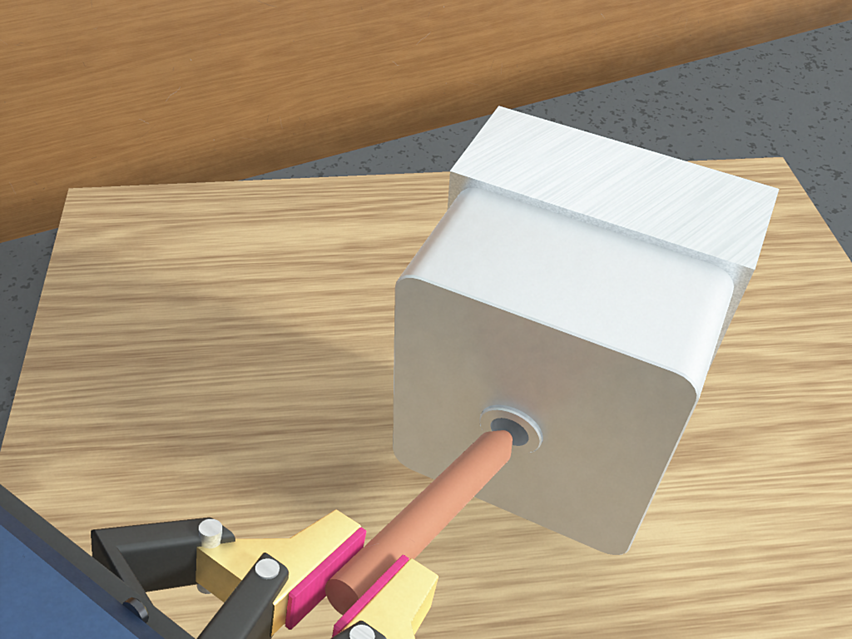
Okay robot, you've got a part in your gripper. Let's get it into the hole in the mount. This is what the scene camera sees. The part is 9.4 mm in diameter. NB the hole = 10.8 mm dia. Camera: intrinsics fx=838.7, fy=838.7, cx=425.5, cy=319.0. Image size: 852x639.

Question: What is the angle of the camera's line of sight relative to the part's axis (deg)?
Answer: 42°

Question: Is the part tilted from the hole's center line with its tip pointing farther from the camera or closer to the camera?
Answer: farther

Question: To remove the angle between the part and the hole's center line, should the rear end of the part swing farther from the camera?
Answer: yes

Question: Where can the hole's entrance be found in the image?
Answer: [509, 432]

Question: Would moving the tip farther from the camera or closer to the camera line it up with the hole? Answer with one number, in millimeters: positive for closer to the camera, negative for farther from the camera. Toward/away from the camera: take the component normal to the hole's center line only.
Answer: -0.1

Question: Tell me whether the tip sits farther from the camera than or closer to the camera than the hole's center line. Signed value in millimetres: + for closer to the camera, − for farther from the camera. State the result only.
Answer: 0.1

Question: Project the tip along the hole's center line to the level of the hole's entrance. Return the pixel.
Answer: [508, 431]

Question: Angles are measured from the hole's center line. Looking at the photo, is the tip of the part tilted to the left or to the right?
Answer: To the right.

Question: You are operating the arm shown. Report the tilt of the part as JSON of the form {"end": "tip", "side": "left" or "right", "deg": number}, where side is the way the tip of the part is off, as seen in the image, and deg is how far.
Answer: {"end": "tip", "side": "right", "deg": 12}

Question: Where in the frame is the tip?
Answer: [505, 437]

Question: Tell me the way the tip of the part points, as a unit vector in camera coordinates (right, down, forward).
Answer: [0.55, -0.37, 0.75]

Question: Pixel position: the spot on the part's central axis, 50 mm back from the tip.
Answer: [395, 547]
